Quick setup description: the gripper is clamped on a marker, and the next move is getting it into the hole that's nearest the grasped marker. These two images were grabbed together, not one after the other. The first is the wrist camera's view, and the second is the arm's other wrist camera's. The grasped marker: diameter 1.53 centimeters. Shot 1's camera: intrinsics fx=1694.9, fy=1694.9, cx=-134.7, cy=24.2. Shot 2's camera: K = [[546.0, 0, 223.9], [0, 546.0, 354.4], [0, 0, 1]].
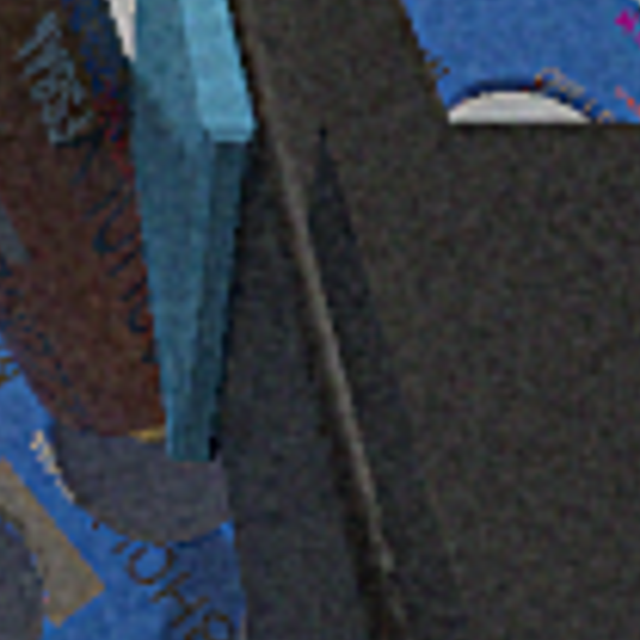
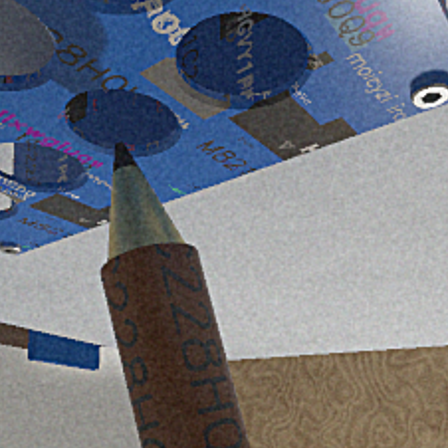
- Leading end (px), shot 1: (160, 437)
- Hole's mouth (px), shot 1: (155, 439)
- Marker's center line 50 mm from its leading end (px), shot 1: (28, 145)
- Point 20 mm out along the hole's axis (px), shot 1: (179, 344)
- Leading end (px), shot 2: (119, 144)
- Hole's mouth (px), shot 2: (121, 126)
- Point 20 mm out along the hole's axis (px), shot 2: (118, 245)
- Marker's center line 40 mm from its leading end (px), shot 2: (181, 389)
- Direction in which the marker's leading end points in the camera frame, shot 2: [-0.26, -0.96, 0.14]
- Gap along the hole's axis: 3.9 mm
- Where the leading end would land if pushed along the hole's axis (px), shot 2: (120, 122)
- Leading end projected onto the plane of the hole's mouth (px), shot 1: (156, 453)

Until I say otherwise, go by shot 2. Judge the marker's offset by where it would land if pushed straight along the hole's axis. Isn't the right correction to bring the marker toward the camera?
No

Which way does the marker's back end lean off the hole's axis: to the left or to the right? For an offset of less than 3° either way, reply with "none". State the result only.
Right

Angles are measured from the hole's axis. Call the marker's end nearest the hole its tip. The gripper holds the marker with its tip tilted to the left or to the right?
The tip is tilted to the left.

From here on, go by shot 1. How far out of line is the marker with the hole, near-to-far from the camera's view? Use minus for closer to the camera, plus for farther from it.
-1.3 mm

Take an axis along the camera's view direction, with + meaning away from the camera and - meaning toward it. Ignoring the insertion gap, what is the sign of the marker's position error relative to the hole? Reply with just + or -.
-
